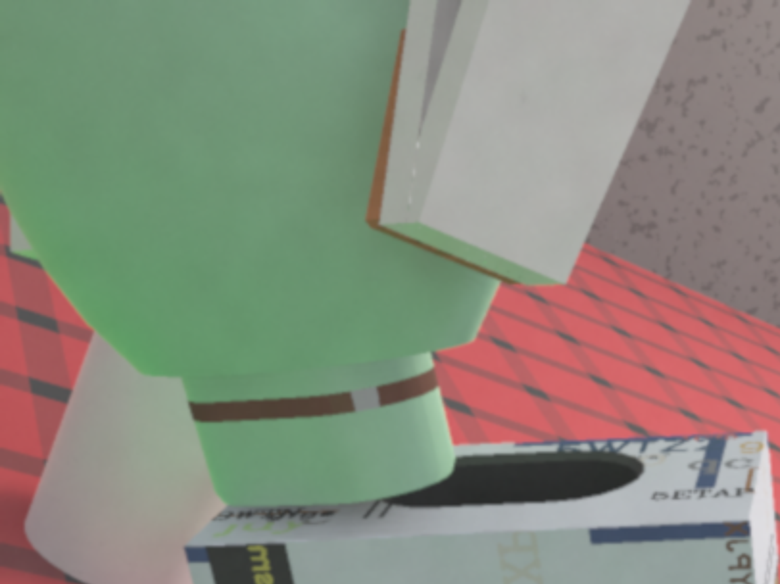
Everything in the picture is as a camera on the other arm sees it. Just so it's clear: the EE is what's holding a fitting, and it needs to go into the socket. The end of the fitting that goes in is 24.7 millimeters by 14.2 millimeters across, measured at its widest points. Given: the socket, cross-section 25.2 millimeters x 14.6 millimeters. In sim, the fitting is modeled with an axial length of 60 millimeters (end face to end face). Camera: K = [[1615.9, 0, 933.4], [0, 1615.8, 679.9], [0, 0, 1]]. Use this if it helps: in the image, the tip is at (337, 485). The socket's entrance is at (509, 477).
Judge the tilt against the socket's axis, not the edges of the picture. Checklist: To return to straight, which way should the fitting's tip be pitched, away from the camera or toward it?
The tip should be pitched 6° away from the camera.
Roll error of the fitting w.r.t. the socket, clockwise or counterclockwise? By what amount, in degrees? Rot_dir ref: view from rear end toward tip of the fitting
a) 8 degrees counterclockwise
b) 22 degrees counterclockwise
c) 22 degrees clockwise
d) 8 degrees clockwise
c
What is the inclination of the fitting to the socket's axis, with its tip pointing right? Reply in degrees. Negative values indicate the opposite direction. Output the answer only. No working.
3
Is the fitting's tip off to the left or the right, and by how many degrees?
The right, 3°
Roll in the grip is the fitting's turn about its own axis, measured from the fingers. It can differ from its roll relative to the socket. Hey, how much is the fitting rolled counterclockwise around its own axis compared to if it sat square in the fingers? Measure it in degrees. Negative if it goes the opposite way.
16
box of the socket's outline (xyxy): [380, 452, 636, 504]
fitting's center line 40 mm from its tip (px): (219, 41)
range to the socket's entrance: 16.7 cm
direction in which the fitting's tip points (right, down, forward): [0.12, 0.92, 0.36]
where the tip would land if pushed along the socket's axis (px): (340, 499)
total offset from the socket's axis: 16.0 mm
